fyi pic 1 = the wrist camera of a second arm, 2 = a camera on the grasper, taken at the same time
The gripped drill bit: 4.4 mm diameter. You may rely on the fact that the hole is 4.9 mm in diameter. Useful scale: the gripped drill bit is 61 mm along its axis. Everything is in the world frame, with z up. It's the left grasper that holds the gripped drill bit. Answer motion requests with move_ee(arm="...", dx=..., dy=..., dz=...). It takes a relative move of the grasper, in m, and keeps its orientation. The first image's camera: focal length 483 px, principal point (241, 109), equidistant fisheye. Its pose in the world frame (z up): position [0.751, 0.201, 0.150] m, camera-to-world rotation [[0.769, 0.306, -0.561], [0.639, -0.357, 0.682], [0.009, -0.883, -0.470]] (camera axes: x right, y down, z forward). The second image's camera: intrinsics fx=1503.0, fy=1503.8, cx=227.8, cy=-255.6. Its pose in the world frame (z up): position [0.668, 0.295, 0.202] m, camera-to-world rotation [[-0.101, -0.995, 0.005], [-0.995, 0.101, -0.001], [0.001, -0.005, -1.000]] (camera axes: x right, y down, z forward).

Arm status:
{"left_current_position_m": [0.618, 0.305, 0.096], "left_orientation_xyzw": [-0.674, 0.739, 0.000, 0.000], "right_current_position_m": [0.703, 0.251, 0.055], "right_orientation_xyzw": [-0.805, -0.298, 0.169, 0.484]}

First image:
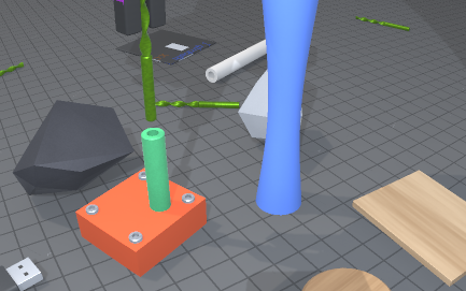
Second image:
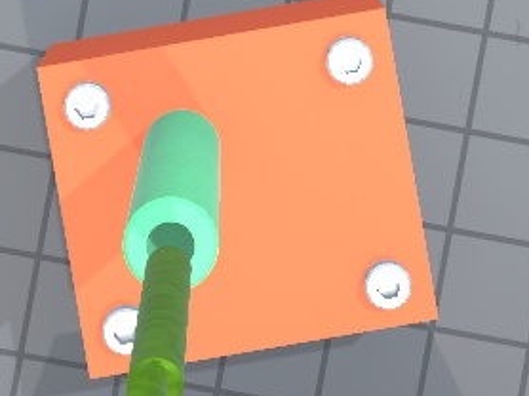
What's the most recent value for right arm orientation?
[-0.805, -0.298, 0.169, 0.484]
